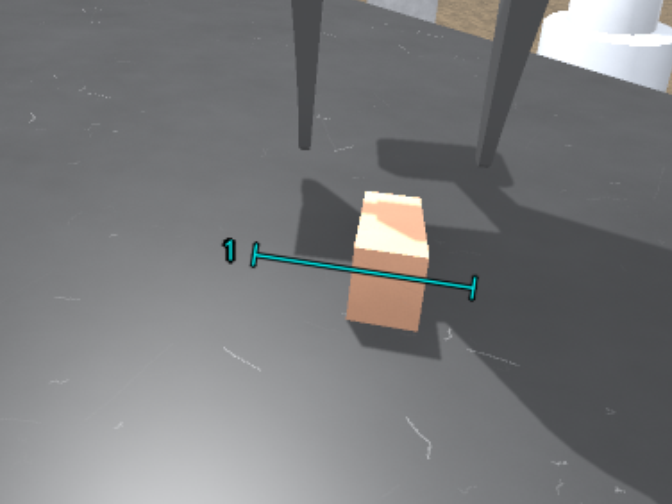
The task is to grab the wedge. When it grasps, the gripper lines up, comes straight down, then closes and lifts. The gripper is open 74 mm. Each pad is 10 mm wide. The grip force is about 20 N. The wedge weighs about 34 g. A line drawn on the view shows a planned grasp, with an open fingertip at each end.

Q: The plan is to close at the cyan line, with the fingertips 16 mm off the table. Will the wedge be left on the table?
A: No
